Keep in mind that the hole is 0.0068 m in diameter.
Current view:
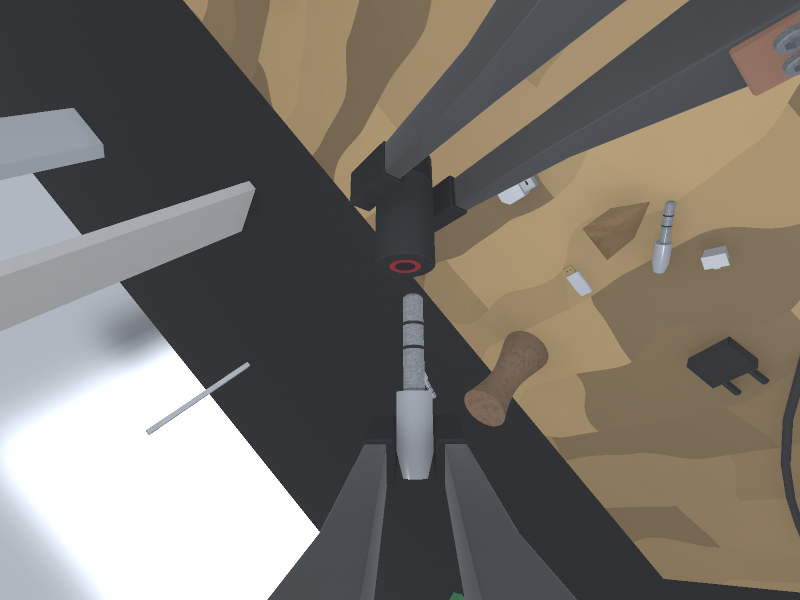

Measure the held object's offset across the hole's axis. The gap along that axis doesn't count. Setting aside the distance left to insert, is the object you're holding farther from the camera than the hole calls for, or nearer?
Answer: Nearer
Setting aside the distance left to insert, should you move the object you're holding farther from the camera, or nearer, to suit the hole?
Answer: Farther
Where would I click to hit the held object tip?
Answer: [412, 295]
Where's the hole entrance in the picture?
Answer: [405, 266]
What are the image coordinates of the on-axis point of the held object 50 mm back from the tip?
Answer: [415, 465]
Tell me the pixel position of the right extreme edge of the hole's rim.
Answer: [415, 266]
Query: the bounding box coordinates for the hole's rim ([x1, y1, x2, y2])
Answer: [394, 262, 415, 270]
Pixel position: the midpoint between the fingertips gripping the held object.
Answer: [414, 436]
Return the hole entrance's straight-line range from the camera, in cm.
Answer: 13.3 cm
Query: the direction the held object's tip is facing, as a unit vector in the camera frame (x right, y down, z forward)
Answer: [-0.01, -0.95, 0.32]
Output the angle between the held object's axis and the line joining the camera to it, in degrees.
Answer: 71°
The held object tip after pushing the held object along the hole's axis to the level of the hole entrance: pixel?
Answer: [412, 264]
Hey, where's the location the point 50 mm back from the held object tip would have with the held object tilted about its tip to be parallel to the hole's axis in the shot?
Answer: [415, 465]
